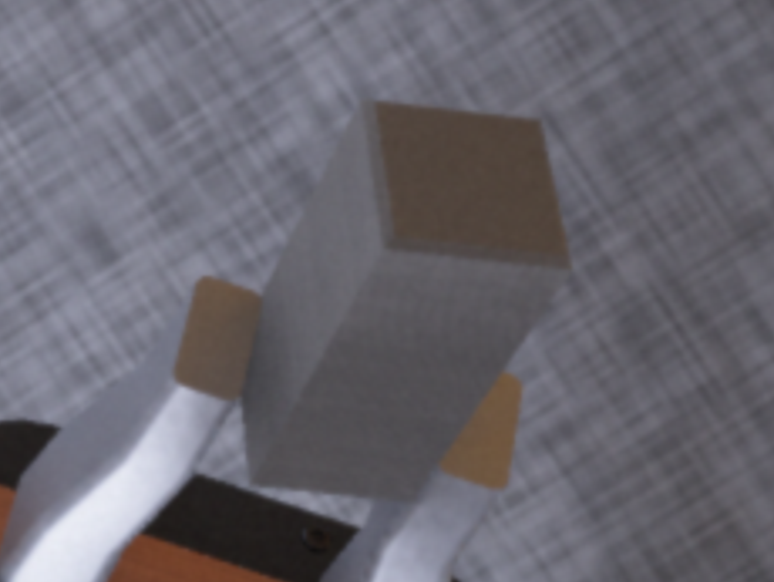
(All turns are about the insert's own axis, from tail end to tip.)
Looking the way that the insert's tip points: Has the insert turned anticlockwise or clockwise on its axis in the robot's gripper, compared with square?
clockwise
